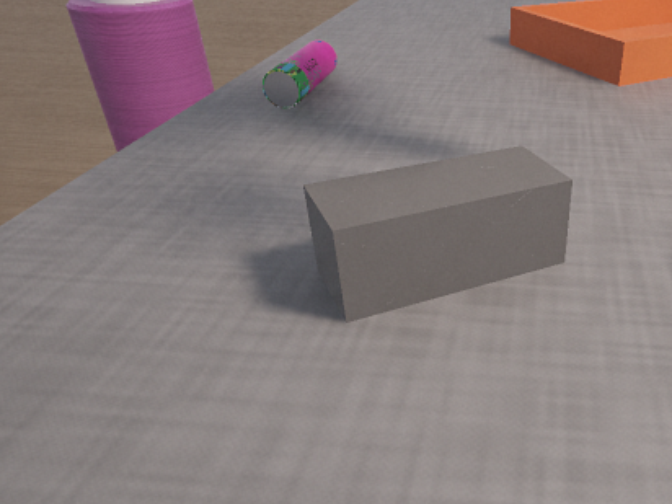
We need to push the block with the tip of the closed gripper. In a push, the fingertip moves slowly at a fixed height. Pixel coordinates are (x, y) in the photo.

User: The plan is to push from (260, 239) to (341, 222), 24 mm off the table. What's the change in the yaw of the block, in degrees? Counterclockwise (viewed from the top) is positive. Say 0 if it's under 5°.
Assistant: 0
